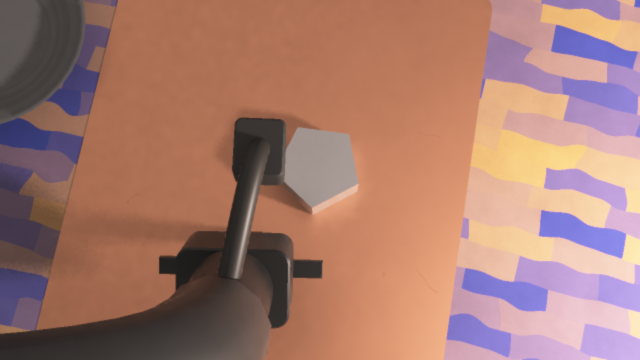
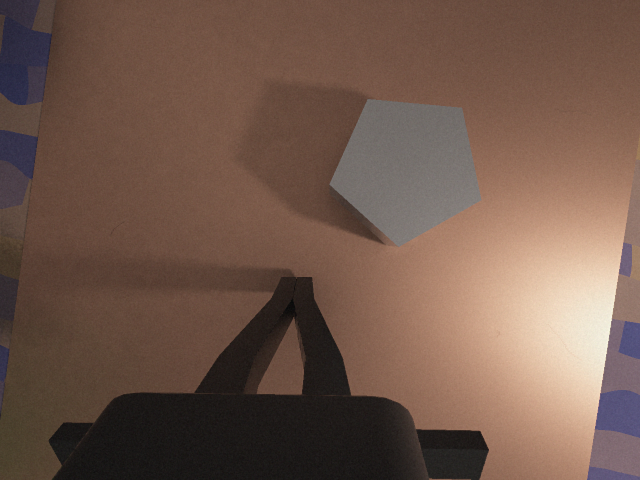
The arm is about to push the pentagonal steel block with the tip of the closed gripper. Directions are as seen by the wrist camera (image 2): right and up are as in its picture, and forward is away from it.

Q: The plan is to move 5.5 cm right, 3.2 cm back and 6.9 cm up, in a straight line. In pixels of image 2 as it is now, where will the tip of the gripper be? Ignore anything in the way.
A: (421, 136)

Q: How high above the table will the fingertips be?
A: 3.5 cm

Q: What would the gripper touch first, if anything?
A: The pentagonal steel block
